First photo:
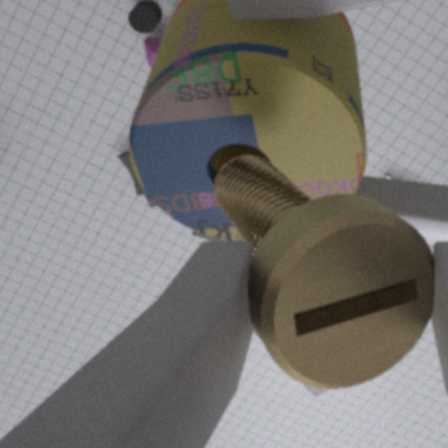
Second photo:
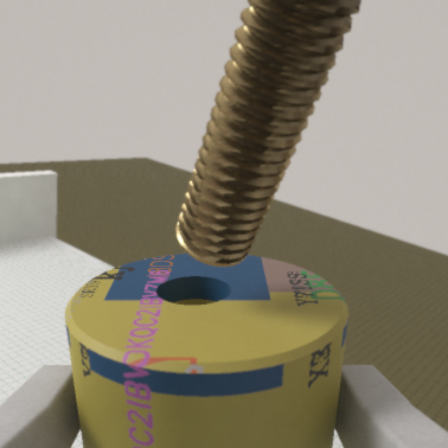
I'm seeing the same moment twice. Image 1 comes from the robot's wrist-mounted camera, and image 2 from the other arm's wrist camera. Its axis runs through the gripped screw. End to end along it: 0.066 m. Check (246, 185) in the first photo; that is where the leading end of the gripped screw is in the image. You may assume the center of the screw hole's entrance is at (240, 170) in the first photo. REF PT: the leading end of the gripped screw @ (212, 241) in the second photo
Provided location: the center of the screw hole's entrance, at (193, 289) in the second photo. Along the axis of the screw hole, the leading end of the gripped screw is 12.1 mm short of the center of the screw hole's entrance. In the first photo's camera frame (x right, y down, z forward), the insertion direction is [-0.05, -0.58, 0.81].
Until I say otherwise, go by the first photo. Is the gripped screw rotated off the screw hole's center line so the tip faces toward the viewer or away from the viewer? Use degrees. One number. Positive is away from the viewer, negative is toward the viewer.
23
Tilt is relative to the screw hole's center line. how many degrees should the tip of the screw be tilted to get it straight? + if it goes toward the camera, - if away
+23°
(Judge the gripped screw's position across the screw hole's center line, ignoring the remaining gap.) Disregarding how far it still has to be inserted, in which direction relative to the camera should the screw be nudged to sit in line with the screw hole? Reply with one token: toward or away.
away
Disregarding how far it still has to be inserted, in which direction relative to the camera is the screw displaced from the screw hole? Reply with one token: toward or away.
toward
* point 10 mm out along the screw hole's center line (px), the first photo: (236, 194)
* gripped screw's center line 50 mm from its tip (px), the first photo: (321, 266)
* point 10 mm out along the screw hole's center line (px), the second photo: (192, 246)
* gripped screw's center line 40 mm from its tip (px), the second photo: (286, 43)
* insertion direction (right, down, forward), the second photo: [0.00, 0.90, 0.43]
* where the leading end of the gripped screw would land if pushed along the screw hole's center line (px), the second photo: (212, 295)
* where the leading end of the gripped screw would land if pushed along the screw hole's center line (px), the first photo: (249, 155)
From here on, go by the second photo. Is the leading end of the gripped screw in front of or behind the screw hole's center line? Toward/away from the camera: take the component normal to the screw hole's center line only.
in front
